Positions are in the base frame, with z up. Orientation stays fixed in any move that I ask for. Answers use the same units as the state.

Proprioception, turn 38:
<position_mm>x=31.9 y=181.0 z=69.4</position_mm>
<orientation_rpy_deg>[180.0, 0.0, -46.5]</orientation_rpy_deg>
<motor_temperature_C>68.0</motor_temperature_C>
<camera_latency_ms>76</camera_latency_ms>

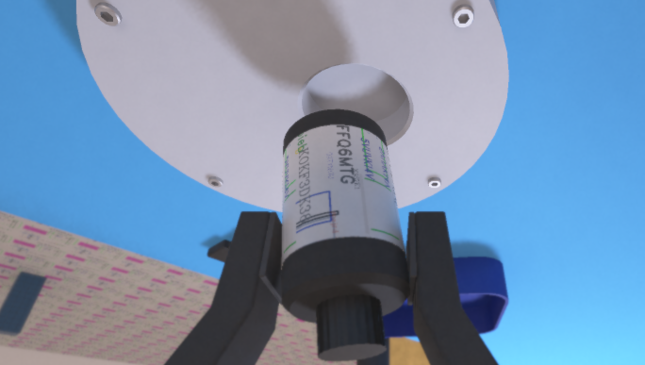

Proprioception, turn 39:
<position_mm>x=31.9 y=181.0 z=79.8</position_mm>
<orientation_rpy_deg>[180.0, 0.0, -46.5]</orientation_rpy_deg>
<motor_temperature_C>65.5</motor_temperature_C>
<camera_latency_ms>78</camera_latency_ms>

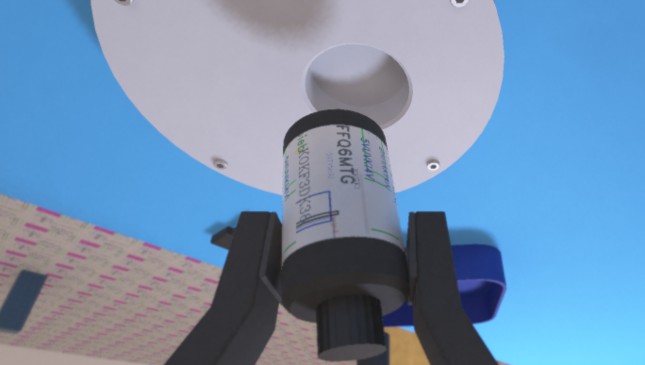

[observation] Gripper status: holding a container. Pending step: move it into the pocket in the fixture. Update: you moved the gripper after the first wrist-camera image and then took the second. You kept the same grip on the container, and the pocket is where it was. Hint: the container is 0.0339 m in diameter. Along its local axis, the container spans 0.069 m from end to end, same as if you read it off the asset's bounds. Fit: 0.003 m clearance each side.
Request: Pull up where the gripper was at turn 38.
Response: x=31.9 y=181.0 z=69.4
